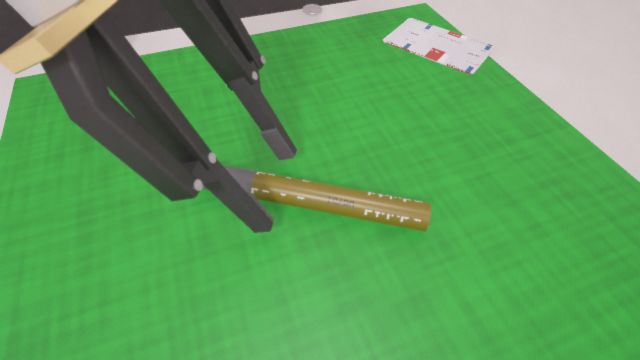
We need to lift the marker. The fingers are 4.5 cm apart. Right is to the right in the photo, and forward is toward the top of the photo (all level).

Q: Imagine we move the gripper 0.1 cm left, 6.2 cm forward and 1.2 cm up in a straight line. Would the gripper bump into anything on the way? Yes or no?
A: Yes
